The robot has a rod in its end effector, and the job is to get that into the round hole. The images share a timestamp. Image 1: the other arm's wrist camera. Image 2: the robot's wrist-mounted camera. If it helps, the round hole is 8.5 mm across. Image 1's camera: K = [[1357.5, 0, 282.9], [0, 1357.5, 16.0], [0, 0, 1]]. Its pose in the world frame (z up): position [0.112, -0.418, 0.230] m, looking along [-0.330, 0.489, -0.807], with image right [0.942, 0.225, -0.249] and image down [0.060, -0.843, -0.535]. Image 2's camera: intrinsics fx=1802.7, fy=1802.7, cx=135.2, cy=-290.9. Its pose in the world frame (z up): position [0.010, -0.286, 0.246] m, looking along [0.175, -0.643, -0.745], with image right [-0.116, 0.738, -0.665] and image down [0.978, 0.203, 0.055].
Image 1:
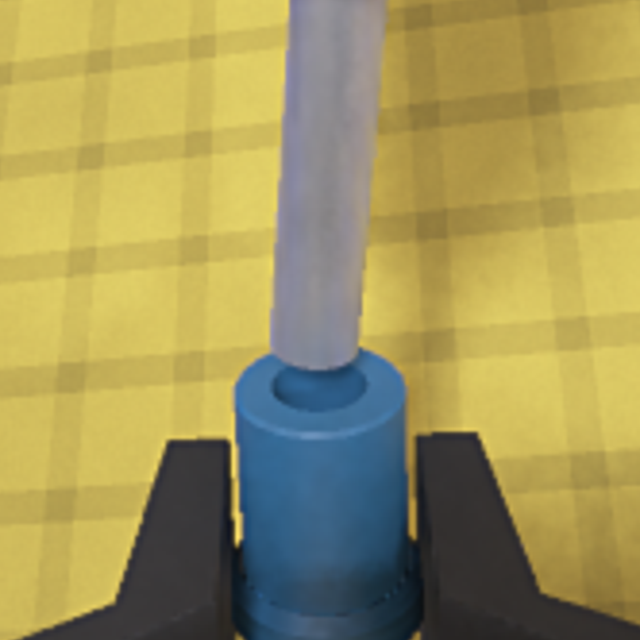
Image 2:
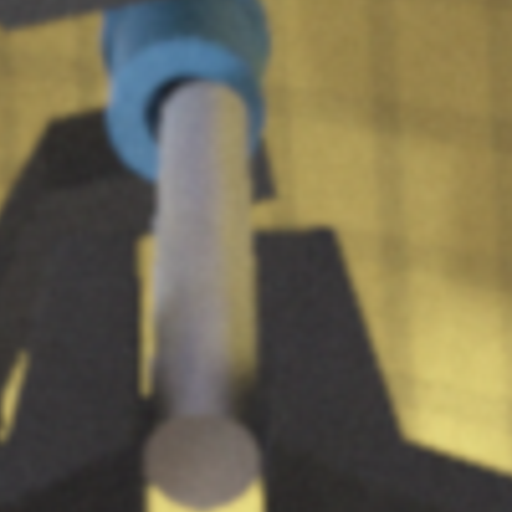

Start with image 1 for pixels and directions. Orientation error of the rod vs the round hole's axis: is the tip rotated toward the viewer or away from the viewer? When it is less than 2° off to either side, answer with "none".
away

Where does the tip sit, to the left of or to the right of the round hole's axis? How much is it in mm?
0.4 mm left

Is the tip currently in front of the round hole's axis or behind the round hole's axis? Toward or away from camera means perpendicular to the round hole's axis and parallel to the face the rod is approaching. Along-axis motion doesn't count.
behind

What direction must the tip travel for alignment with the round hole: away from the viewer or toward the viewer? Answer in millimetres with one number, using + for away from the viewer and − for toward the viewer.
-1.8

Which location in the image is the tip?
(313, 343)

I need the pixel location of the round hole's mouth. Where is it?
(319, 384)

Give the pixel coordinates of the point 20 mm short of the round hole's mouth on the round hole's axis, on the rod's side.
(311, 175)

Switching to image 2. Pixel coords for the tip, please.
(205, 120)

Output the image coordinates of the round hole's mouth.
(187, 115)

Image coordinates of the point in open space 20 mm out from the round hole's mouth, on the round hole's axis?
(190, 208)

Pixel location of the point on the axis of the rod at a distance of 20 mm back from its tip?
(204, 238)

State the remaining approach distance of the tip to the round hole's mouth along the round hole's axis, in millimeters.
3.1 mm

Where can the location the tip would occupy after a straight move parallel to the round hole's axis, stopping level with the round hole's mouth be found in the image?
(204, 108)

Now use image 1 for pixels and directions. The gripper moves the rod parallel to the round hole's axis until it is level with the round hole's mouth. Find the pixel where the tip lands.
(314, 374)

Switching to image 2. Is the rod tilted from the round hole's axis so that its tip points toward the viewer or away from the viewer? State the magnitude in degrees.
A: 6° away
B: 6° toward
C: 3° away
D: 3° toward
B

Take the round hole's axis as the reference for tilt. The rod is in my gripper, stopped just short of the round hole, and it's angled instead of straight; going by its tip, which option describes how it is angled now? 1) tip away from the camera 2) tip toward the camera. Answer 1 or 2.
2
